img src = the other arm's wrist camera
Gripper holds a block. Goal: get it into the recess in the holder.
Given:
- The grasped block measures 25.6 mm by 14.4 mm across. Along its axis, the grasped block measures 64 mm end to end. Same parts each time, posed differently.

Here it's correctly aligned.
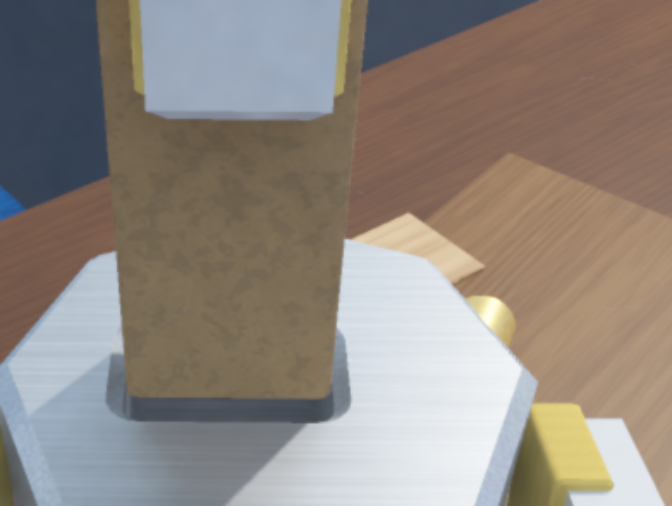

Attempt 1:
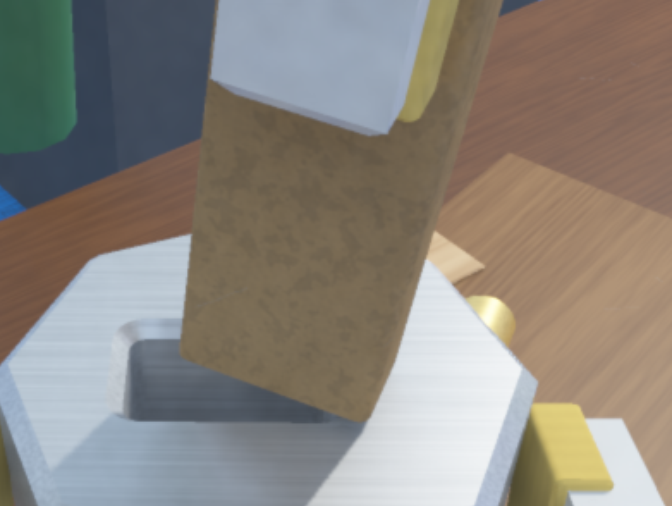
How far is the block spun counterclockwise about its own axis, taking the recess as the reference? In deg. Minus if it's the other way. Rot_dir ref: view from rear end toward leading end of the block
-22
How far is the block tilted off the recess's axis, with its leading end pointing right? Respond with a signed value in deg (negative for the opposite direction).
-6
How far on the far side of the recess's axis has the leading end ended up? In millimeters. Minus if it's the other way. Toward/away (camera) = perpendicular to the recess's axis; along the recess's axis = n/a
0.0
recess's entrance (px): (228, 368)
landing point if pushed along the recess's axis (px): (287, 370)

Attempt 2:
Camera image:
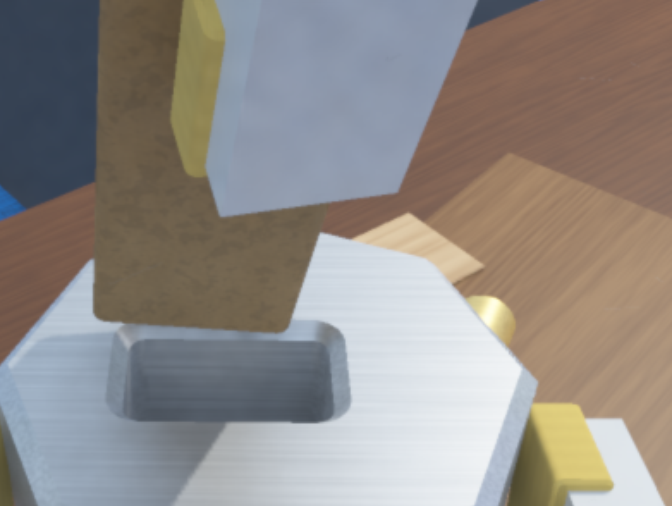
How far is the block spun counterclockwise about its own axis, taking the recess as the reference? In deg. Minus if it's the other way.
1
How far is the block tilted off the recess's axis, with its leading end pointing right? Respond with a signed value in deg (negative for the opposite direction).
-6
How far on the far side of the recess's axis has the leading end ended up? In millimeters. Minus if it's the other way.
9.9
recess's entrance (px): (228, 368)
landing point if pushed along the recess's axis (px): (193, 319)

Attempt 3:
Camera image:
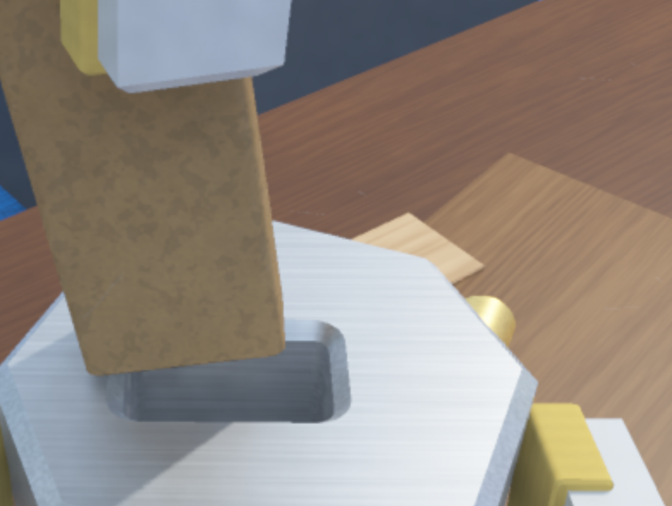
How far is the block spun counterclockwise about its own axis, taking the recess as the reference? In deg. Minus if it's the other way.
0
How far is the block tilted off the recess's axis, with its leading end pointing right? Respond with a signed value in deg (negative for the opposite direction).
9
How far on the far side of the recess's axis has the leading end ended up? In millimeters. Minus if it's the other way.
4.0
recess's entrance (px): (228, 368)
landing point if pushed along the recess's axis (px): (187, 348)

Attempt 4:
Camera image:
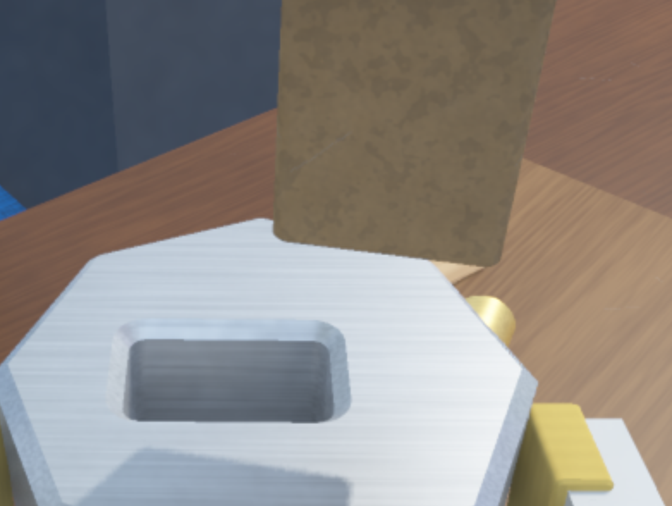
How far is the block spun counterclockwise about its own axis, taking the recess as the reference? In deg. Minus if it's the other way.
-11
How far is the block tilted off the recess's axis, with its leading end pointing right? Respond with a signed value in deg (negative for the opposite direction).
0
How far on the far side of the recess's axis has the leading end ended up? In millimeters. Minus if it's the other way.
1.8
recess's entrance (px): (228, 368)
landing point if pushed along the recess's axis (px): (370, 368)

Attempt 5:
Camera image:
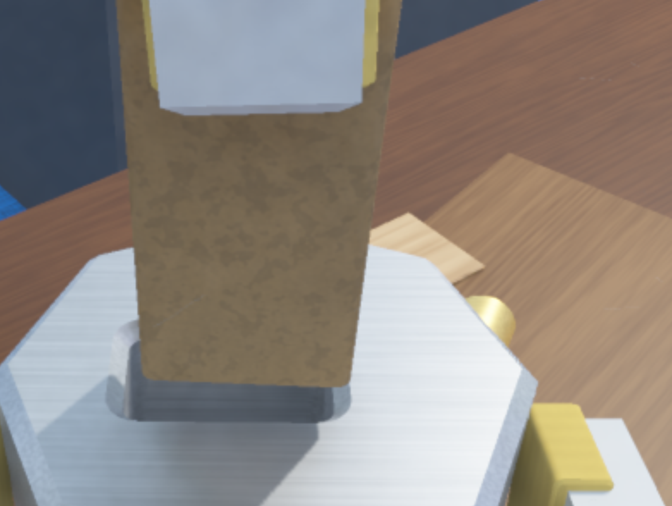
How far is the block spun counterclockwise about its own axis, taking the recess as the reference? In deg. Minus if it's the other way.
-2
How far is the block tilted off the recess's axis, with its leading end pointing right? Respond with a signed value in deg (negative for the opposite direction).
0
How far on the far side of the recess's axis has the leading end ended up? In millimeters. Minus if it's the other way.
-1.2
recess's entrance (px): (228, 368)
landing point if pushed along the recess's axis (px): (246, 374)
